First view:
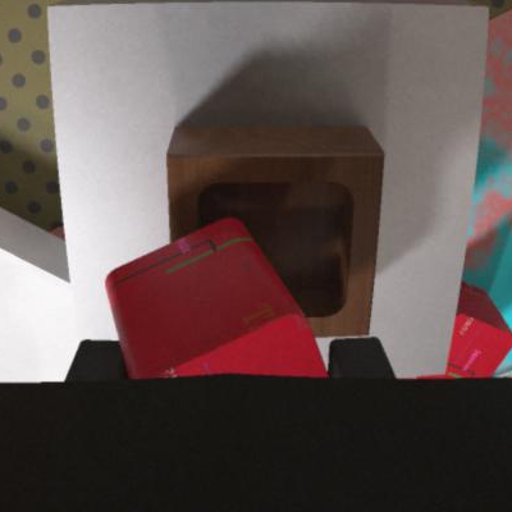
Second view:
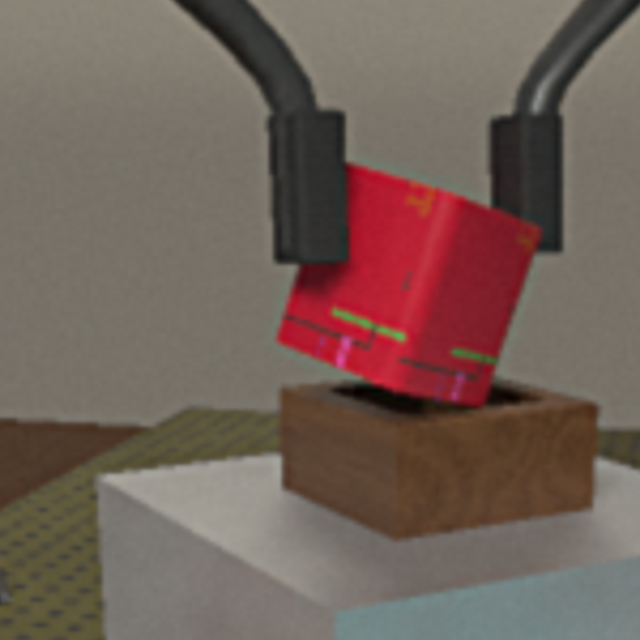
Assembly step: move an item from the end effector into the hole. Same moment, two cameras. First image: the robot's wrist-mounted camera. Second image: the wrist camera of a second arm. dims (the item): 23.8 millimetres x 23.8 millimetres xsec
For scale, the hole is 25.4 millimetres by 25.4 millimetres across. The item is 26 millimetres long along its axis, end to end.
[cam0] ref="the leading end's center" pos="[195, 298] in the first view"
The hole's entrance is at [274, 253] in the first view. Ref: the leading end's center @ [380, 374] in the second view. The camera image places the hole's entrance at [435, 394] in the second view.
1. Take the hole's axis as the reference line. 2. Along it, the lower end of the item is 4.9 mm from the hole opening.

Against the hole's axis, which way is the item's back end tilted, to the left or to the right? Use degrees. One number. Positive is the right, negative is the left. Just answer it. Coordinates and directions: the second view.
18
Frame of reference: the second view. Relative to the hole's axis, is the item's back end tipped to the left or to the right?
Right
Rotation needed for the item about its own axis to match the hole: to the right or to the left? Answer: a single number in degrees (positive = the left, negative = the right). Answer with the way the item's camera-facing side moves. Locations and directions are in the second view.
20
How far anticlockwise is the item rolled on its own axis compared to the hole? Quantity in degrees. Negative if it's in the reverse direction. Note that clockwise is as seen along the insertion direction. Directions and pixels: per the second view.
20
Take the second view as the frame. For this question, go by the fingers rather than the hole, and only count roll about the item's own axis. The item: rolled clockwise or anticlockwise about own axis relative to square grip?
Anticlockwise
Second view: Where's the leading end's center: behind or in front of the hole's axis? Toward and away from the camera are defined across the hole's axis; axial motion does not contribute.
In front
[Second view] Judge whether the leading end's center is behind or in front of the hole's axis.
In front
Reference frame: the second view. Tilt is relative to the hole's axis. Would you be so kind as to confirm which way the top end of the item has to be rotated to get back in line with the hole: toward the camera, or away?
Toward
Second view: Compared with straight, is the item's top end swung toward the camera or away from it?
The top end is swung away from the camera.
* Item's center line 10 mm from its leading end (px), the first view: [211, 335]
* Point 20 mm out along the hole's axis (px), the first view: [282, 318]
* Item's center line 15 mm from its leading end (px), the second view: [413, 271]
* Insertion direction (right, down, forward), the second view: [0.00, 0.94, 0.33]
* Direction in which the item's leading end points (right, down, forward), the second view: [-0.31, 0.92, 0.24]
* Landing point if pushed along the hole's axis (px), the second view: [379, 409]
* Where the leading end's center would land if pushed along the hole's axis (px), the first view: [196, 284]
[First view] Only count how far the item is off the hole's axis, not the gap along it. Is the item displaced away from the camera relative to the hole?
Yes
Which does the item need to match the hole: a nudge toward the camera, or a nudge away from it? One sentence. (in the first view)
It needs a nudge toward the camera.
